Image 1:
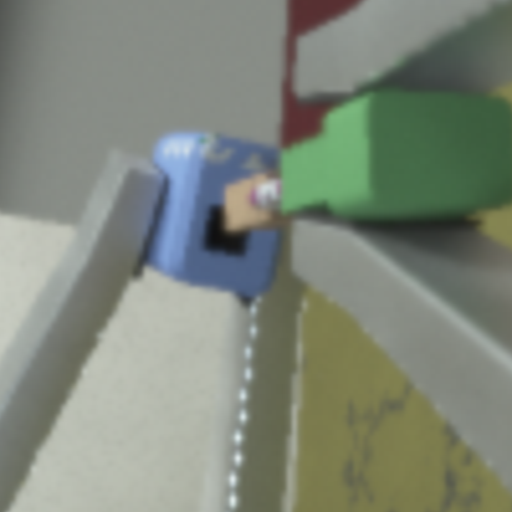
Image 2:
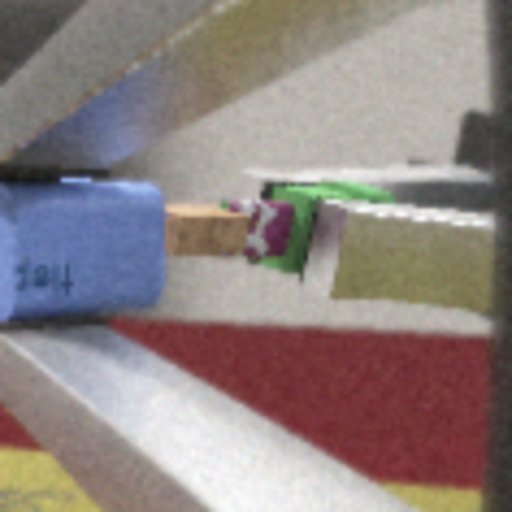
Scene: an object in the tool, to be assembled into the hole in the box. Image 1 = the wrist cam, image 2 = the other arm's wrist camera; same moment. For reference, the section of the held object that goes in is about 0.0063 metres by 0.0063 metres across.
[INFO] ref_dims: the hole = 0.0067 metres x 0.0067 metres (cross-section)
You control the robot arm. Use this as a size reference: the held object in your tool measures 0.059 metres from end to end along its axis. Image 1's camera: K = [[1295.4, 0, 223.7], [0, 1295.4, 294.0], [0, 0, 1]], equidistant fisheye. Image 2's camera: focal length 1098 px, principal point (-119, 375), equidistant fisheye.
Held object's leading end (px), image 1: (247, 209)
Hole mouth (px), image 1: (227, 231)
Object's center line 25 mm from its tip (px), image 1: (314, 188)
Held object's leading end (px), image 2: (163, 230)
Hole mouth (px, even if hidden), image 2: (130, 237)
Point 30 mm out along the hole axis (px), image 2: (278, 233)
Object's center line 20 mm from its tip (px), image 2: (242, 229)
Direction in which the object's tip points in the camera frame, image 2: [-0.81, 0.10, -0.58]
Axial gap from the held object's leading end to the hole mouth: 9.2 mm
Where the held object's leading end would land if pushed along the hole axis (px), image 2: (114, 231)
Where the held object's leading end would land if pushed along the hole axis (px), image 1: (229, 205)

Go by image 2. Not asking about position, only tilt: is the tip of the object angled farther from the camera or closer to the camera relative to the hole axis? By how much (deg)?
9.3 degrees closer

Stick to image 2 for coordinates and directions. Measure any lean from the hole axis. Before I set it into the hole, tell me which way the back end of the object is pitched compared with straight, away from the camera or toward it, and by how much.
Away from the camera by 9.3°

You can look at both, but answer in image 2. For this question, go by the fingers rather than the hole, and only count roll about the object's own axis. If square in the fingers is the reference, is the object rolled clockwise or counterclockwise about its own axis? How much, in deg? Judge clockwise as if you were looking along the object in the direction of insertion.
Hard to tell from this view: somewhere between 10.0 degrees clockwise and 18.0 degrees counterclockwise. A closer look or another angle would help.

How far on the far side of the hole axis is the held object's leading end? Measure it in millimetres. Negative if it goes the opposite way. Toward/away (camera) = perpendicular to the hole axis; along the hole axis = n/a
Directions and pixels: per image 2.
3.6

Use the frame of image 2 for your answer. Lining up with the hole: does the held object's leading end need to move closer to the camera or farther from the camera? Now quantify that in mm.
3.6 mm closer

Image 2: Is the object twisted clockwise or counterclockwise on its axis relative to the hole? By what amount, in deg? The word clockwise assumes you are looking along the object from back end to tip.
Can't tell exactly from this view: probably between 6.0 degrees counterclockwise and 34.0 degrees counterclockwise. A closer look or another angle would help.

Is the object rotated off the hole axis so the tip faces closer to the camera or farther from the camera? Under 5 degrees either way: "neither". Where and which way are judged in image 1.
neither

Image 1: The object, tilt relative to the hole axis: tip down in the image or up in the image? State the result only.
Down

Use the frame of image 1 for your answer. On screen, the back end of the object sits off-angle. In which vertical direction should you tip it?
Down
